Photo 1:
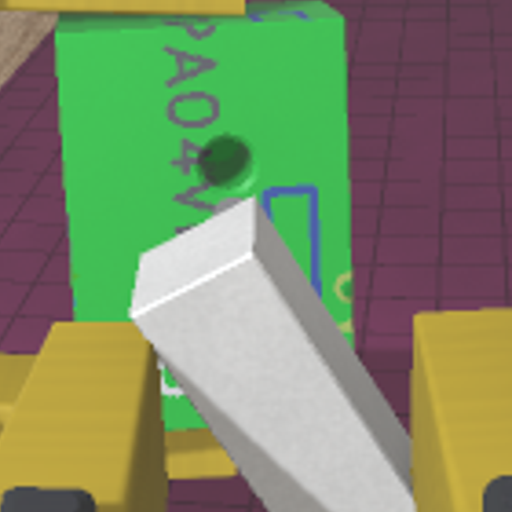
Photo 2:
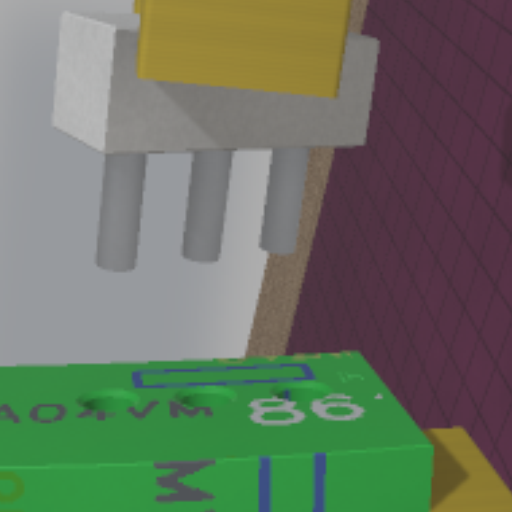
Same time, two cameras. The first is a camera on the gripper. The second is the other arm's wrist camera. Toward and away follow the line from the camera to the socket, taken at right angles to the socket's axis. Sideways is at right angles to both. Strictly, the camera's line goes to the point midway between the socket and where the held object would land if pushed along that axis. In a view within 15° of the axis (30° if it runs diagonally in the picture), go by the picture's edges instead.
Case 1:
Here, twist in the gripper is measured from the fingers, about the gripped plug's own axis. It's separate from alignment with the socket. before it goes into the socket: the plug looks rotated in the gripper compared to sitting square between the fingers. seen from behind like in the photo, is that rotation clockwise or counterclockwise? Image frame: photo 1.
counterclockwise
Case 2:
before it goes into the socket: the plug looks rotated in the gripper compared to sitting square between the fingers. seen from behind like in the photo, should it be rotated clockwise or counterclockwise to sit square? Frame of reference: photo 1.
clockwise
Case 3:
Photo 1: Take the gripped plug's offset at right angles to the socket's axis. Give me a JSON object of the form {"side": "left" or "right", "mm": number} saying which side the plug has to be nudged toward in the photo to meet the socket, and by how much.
{"side": "left", "mm": 4.4}
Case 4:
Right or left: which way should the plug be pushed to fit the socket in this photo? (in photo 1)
It should be pushed to the left.
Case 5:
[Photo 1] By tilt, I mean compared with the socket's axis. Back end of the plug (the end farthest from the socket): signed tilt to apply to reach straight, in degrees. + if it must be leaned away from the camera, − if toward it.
-4°
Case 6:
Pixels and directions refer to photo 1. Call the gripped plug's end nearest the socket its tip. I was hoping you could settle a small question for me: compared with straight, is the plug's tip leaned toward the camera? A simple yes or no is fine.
Yes
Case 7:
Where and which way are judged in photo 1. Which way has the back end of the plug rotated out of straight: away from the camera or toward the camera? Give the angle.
Away from the camera, 4°
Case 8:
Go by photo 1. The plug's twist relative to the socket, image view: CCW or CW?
CCW
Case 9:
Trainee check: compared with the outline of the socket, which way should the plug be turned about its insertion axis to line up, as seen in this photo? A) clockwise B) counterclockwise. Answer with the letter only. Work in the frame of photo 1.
A
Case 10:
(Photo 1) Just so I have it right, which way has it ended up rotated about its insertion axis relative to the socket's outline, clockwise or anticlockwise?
Anticlockwise
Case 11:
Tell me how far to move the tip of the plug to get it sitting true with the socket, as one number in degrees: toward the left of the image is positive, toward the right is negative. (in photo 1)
9°
